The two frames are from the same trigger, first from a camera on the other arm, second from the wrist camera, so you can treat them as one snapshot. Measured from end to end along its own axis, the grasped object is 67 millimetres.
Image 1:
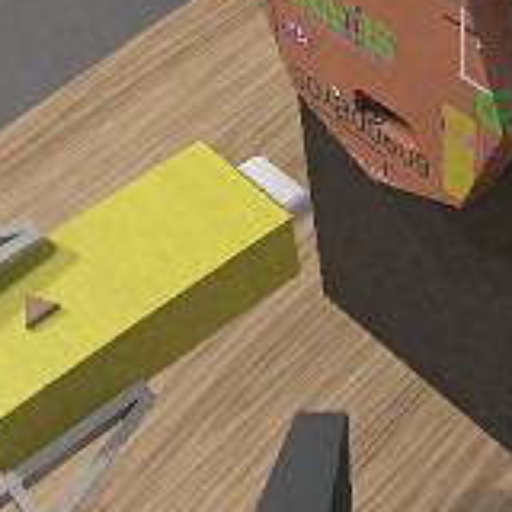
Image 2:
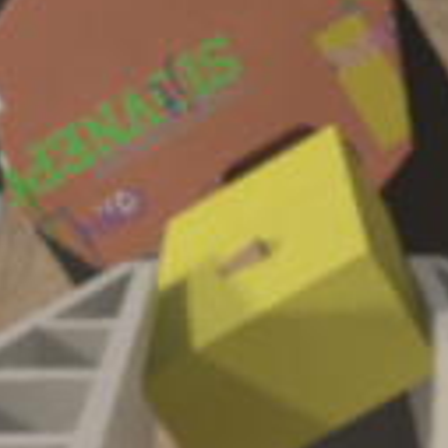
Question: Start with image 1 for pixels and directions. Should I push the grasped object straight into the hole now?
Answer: Yes. It's lined up and straight, so slide it straight in.
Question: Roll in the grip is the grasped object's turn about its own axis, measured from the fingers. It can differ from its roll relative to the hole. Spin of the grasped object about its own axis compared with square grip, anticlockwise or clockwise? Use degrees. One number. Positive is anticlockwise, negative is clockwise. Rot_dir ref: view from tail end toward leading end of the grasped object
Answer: 31
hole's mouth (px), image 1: (383, 119)
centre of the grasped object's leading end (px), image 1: (284, 183)
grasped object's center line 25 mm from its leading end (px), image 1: (167, 260)
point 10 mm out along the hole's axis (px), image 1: (341, 145)
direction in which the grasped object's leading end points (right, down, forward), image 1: [0.71, -0.54, 0.45]
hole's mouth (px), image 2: (274, 163)
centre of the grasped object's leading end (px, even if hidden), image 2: (276, 201)
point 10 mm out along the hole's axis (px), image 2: (274, 178)
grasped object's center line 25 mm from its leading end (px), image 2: (280, 252)
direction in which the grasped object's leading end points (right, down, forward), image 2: [0.00, -0.21, 0.98]
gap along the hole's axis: 23.2 mm
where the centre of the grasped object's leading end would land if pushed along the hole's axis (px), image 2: (274, 165)
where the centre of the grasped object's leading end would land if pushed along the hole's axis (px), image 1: (383, 120)
